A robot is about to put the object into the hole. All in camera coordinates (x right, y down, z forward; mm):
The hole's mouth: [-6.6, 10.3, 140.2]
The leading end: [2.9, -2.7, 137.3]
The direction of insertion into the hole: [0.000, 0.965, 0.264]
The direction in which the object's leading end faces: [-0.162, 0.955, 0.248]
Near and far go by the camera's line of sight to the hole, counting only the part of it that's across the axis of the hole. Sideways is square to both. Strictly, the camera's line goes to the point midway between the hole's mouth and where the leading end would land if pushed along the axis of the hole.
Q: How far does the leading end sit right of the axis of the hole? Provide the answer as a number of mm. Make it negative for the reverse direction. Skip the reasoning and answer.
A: 9.5

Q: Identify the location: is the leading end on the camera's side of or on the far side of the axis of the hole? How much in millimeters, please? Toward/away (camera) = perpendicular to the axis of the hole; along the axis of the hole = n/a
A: 0.5 mm to the far side

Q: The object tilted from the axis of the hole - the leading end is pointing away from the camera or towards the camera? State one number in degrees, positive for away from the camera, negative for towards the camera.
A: -1

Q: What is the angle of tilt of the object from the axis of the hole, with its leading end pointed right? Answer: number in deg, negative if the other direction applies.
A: -9
